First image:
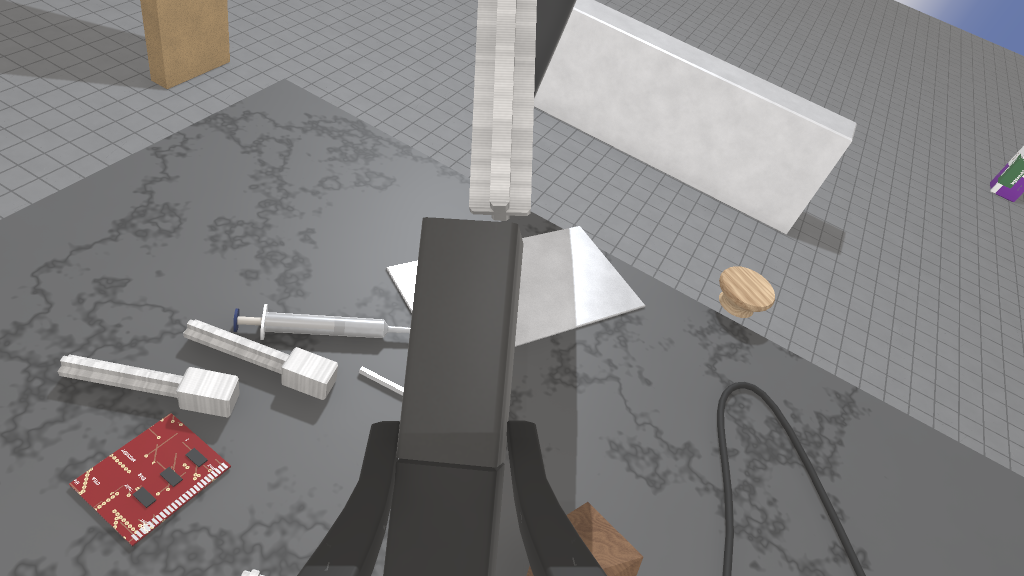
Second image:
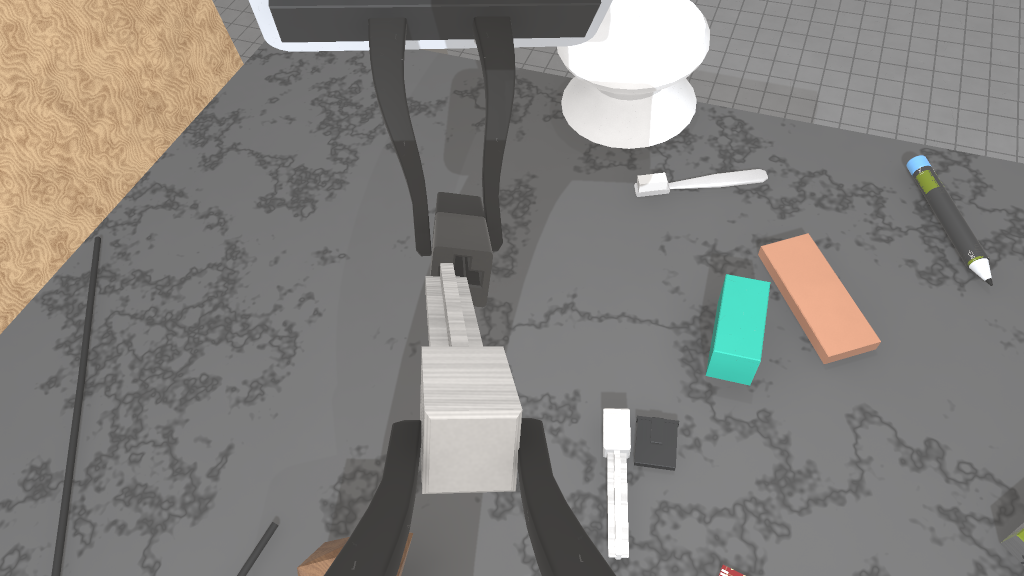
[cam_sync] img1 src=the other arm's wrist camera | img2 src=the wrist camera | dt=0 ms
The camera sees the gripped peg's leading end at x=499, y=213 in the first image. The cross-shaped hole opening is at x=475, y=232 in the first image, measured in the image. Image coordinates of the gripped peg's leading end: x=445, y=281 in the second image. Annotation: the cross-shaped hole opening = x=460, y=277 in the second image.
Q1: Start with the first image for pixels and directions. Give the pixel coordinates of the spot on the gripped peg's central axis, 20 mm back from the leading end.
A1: x=503, y=110
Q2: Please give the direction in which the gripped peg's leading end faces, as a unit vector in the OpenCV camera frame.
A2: [-0.03, 0.99, -0.16]
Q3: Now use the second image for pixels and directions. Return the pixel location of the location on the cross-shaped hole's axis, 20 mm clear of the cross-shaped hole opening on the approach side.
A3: x=461, y=302
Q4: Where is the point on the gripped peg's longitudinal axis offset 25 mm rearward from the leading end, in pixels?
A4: x=450, y=315
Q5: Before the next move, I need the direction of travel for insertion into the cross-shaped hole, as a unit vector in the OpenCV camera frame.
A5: [-0.09, -0.34, 0.94]
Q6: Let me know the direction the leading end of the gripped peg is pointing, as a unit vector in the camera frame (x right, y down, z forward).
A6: [-0.14, -0.34, 0.93]
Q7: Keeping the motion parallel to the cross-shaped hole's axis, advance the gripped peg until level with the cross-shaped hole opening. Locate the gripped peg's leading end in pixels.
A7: x=445, y=277
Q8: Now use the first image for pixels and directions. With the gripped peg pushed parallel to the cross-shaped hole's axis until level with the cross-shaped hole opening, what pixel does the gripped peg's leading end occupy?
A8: x=498, y=234
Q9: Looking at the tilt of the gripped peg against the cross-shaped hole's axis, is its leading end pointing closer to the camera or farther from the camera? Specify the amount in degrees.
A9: 0°
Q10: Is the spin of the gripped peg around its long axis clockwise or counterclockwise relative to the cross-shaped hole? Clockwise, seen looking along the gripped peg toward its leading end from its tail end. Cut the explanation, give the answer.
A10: counterclockwise
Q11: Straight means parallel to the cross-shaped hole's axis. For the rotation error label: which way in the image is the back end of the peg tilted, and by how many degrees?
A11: Left, 3°
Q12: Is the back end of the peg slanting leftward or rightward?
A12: It slants leftward.
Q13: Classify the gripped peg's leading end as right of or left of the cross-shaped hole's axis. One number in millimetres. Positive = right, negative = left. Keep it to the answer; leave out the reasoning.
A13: 4.1
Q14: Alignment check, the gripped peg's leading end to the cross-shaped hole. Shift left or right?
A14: left
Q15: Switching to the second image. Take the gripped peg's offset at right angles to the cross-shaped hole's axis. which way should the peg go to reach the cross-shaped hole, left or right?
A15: right
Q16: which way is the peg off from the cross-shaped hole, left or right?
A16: left
